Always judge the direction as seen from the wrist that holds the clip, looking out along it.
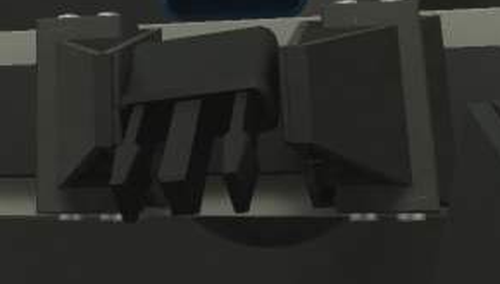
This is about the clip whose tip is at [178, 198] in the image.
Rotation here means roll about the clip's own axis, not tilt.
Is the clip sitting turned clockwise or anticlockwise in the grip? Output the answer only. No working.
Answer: Clockwise
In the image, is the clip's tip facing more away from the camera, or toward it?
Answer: Toward
